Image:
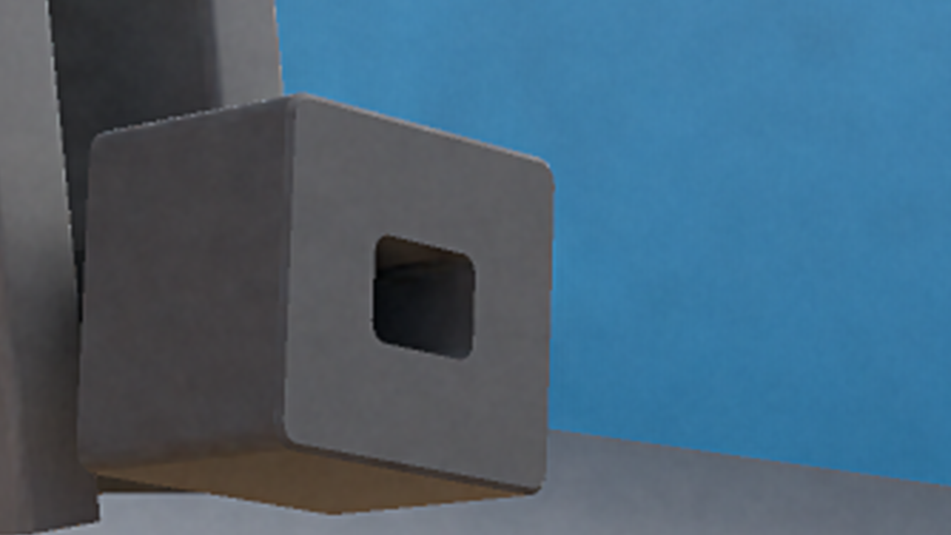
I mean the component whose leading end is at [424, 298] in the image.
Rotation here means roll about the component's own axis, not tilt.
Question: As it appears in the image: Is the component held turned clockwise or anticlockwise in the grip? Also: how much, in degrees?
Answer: Clockwise, 14.9°
